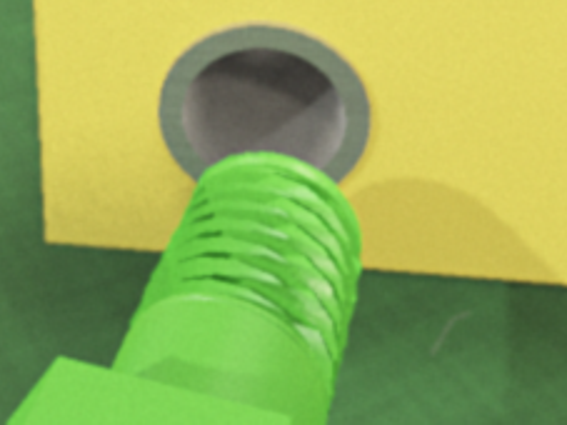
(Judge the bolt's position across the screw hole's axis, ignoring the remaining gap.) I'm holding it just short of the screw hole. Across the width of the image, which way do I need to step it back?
To the left.

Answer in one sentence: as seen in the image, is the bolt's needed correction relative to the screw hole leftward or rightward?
Its needed correction is leftward.

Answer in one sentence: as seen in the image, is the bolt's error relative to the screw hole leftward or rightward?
Its error is rightward.

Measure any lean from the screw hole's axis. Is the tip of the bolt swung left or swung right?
It's swung right.

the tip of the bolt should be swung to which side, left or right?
left

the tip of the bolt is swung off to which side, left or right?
right

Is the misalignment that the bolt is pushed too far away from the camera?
Yes
